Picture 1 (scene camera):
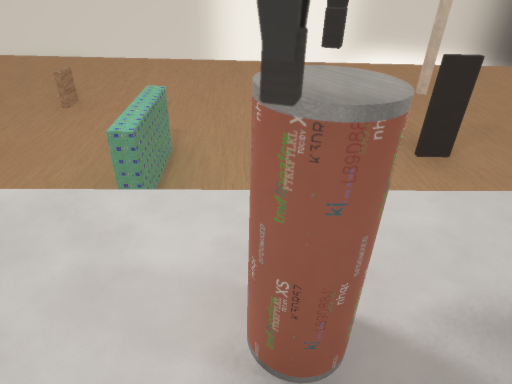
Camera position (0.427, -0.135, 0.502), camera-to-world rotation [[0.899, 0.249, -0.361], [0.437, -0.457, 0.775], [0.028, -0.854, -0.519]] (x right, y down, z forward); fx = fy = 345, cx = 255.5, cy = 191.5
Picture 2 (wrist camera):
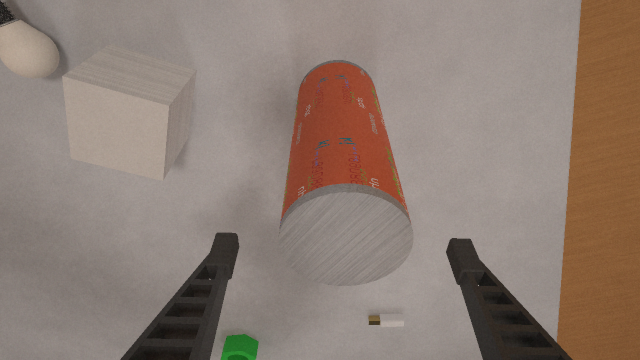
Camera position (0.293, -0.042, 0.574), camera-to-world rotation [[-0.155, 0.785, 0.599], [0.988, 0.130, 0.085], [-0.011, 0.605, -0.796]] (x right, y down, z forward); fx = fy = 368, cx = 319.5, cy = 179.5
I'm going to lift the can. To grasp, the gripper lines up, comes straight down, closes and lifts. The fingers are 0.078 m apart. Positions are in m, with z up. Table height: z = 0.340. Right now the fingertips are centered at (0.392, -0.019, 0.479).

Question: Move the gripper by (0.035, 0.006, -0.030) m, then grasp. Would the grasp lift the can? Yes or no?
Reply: No

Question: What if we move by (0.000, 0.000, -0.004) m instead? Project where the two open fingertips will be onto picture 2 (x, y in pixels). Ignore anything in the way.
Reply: (240, 231) and (444, 236)

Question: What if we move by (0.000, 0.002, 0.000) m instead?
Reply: (245, 240) and (453, 245)

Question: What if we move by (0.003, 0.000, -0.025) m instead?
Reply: (249, 201) and (429, 206)

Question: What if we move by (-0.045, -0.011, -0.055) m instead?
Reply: (239, 66) and (426, 71)

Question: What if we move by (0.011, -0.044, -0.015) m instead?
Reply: (138, 219) and (326, 224)

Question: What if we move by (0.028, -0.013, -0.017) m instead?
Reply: (215, 251) and (387, 255)

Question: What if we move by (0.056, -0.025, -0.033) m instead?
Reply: (199, 261) and (347, 265)

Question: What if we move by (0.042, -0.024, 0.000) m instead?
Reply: (180, 299) and (359, 303)
